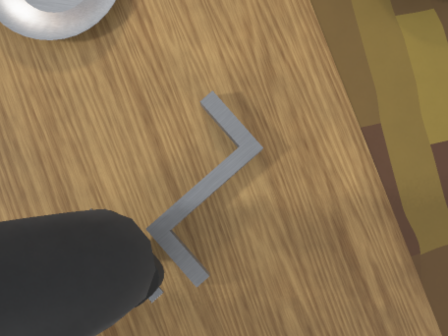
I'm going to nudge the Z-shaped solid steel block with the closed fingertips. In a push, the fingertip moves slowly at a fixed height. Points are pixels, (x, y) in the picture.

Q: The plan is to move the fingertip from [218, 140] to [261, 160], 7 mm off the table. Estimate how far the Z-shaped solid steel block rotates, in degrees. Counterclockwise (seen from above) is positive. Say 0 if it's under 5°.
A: -23

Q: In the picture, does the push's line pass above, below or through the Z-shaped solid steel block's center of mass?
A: Above it
